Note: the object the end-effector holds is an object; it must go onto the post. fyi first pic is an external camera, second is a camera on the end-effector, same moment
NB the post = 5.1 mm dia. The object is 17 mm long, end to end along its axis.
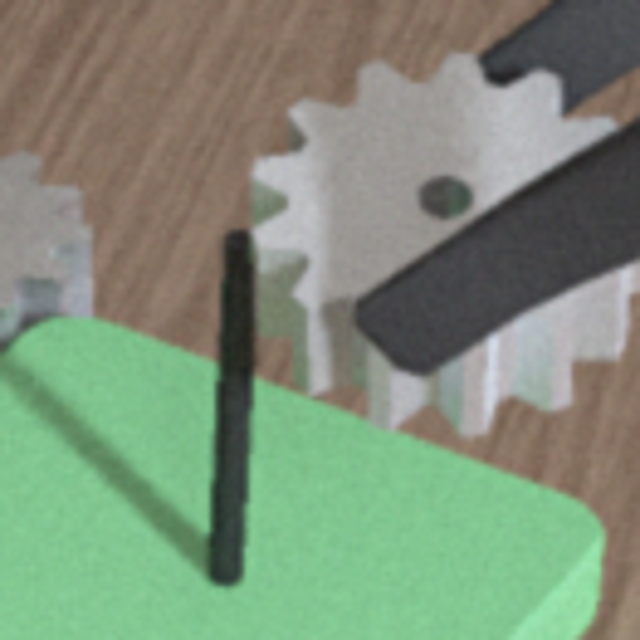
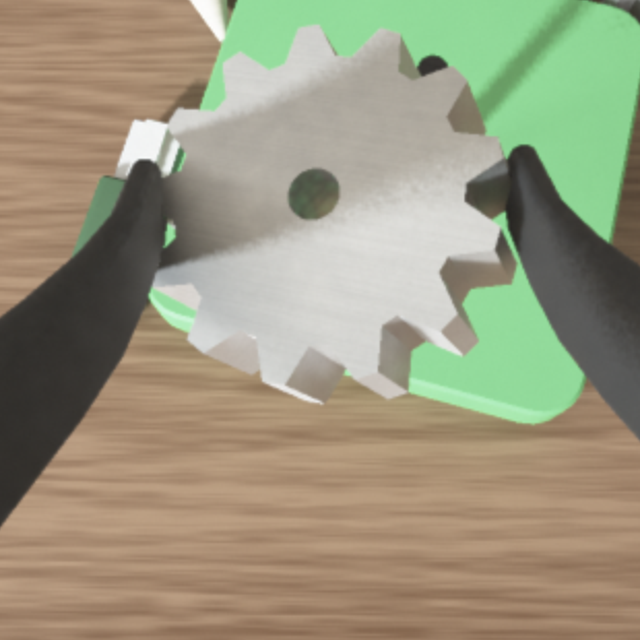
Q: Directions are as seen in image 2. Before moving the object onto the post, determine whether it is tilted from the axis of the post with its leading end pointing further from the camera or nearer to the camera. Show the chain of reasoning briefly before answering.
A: Leading end at (349, 232)
10 mm back along its center line: (329, 211)
If it were straight, that would be at (349, 210)
The difference has a component of 2.6 px nearer to the camera
At about 7.1 px/mm, that's 2.6 / 7.1 = 0.4 mm
Its upper end leans asin(0.4 / 10) = 2° that way, so its leading end points further from the camera
Answer: further

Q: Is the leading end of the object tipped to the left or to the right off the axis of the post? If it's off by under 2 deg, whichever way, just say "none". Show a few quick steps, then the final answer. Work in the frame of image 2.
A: Leading end at (349, 232)
10 mm back along its center line: (329, 211)
If it were straight, that would be at (349, 210)
The difference has a component of 19.4 px to the left
At about 7.45 px/mm, that's 19.4 / 7.45 = 2.6 mm
Its upper end leans asin(2.6 / 10) = 15° that way, so its leading end points to the right
Answer: right

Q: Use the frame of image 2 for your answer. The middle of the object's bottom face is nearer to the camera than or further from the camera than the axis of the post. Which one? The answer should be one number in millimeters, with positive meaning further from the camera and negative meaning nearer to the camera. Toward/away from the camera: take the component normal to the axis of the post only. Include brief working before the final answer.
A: Image 2: leading end at (349, 232), post at (433, 69)
Image 1: leading end at (444, 287), post at (242, 239)
Let g be the gap along the axis, d the offset away from image 2's camera, and s the offset to the right in image 2
s ≈ -9.8 mm
In image 2 it looks -24.8 mm out along the axis: 0.45 g + 0.89 d + 0.06 s = -24.8
In image 1 it looks -4.8 mm out along the axis: 0.82 g + 0.2 d + 0.54 s = -4.8
Solving: g = 8.3 mm, d = -31.4 mm
Answer: -31.4

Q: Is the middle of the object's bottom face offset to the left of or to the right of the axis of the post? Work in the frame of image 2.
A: left
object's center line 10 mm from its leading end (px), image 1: (444, 236)
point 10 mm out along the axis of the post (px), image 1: (245, 177)
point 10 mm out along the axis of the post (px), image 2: (438, 39)
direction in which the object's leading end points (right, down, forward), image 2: [0.28, 0.33, 0.90]
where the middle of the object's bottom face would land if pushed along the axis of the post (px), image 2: (349, 248)
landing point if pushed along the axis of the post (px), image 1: (440, 339)

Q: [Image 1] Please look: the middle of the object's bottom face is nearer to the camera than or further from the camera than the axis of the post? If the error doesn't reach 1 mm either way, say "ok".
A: nearer

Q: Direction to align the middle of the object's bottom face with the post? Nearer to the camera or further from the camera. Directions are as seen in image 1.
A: further

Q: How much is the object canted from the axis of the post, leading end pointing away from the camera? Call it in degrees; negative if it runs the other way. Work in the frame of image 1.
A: +15

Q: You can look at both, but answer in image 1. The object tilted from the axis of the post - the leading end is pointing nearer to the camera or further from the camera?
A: further
